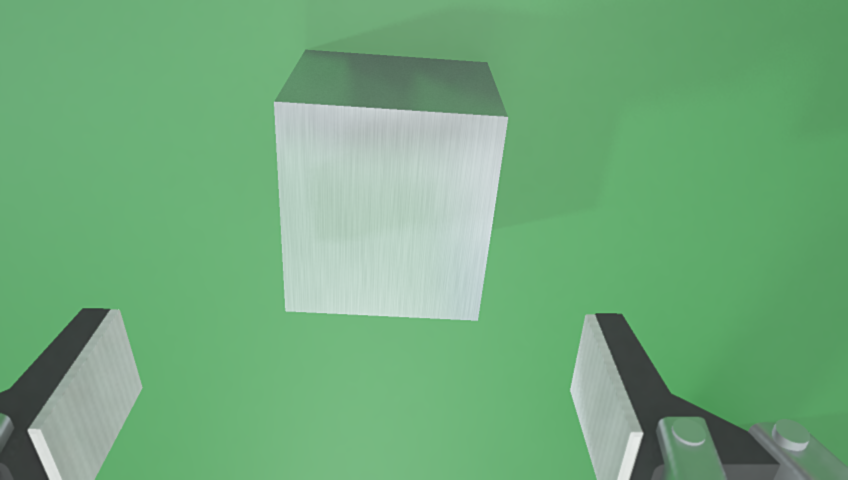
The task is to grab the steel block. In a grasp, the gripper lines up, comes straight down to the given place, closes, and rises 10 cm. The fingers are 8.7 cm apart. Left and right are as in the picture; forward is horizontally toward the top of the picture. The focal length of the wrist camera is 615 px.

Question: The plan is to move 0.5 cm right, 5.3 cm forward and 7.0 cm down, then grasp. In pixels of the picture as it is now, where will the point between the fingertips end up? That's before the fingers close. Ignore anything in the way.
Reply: (387, 0)

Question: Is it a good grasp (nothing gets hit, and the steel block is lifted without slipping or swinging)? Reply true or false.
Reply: false
